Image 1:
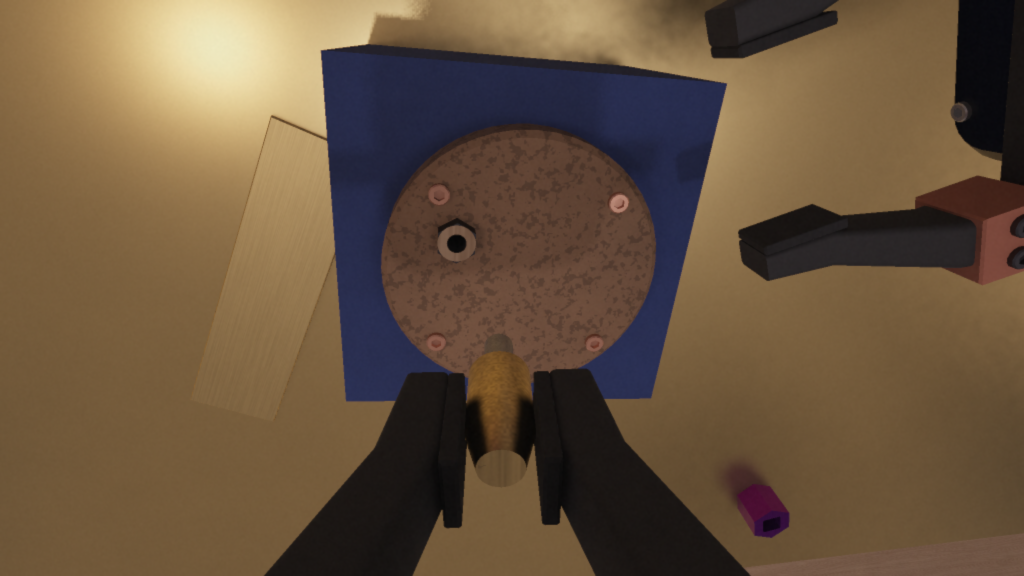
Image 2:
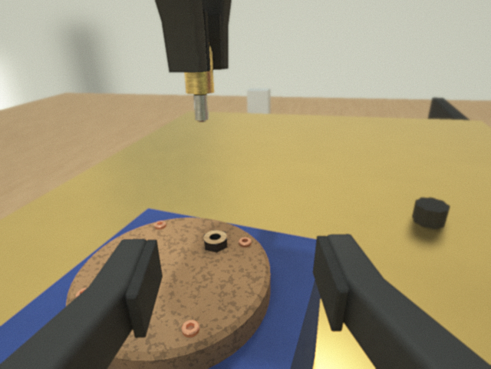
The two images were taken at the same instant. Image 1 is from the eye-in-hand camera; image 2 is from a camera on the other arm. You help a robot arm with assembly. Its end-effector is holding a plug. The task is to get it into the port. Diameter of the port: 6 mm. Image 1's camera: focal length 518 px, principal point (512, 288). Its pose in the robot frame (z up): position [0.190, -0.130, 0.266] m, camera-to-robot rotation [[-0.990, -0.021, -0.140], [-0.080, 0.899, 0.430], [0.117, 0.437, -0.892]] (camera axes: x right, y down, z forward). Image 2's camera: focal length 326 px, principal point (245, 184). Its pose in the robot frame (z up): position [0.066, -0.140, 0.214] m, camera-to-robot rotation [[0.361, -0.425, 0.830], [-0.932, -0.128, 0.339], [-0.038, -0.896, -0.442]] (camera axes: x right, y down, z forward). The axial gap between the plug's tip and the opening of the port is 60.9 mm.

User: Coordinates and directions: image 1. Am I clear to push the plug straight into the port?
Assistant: Not yet. Swing the plug's back end 5 degrees right, pivoting on its tip. Move the plug 0.71 cm left and 0.18 cm away from the camera. Then slide it straight in.
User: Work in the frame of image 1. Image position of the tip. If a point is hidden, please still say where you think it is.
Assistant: (498, 343)
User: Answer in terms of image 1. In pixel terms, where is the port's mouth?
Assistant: (456, 243)
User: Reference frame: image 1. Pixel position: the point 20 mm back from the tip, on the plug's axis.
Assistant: (499, 410)
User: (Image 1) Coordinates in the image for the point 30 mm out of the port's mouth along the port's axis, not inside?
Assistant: (459, 287)
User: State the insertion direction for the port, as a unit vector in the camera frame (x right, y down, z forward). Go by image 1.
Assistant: [-0.12, -0.44, 0.89]
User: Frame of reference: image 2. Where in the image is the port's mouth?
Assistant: (215, 236)
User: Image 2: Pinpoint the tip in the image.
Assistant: (202, 121)
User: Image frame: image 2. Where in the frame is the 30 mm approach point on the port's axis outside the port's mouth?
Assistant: (210, 182)
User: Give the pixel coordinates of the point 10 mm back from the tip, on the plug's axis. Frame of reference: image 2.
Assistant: (200, 95)
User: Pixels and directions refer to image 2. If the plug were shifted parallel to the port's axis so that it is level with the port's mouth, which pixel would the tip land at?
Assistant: (214, 245)
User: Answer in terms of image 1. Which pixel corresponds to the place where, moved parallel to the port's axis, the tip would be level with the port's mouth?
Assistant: (479, 235)
